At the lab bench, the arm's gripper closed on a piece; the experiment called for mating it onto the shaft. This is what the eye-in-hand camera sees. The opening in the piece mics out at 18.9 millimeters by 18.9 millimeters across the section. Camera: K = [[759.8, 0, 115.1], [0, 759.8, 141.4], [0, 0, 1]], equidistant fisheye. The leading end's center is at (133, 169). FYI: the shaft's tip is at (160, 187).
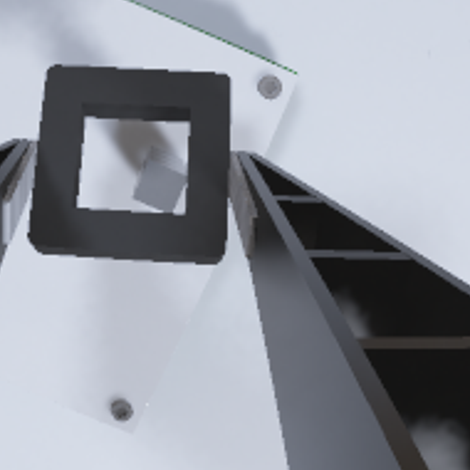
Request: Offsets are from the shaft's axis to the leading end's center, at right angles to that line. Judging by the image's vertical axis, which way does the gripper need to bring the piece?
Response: Down

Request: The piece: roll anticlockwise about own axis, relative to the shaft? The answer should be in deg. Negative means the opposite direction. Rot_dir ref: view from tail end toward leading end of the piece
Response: +20

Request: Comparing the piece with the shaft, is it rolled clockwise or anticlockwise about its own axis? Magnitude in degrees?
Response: anticlockwise, 20°

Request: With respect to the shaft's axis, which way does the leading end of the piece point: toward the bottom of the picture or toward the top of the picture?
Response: down

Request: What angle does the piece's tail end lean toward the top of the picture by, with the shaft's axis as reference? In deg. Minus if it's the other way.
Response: +24
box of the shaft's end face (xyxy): [132, 159, 188, 215]
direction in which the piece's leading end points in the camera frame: [0.05, 0.33, 0.94]

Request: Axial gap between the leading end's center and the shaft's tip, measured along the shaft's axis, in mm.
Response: Hard to tell from nearly end-on: about 7 to 23 mm. A look from the side would settle it.
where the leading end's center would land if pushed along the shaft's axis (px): (135, 164)
